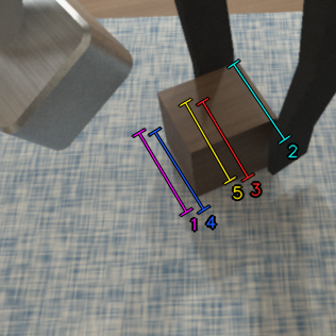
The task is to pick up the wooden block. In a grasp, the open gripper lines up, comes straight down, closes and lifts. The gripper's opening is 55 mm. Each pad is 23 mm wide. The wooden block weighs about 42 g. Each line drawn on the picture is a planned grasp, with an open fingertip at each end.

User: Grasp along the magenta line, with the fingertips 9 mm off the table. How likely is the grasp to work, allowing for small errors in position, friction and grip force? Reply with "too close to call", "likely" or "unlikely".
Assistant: unlikely
